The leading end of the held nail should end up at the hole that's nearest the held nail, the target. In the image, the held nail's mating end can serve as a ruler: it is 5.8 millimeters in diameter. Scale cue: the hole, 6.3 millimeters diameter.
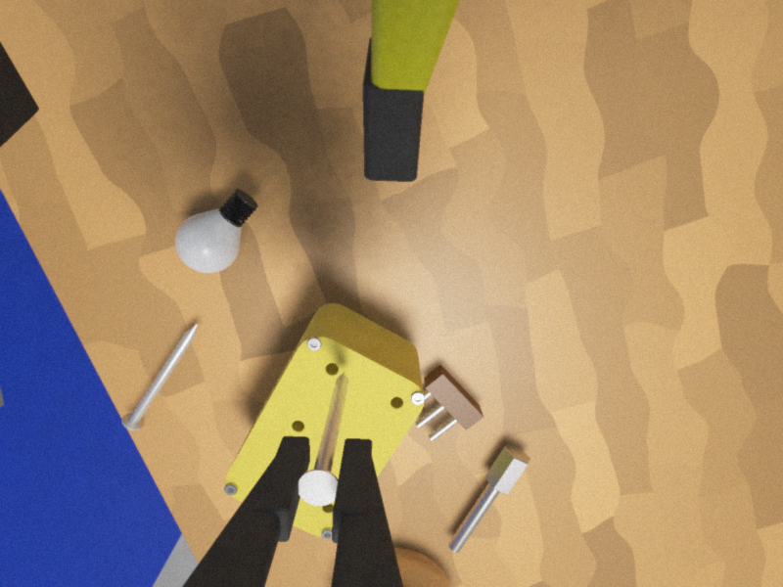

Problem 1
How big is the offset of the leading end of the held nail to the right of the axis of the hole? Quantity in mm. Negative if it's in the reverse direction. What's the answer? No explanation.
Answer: +6
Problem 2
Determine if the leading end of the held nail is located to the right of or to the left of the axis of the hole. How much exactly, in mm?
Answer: 6 mm right
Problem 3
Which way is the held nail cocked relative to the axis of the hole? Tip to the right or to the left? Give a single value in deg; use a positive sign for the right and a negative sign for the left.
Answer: 0
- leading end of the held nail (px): (344, 372)
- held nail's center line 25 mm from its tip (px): (338, 399)
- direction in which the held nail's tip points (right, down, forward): [0.00, -0.27, 0.96]
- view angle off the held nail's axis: 27 degrees
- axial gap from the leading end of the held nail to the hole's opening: 3 mm
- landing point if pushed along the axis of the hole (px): (344, 369)
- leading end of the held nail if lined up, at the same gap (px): (331, 372)
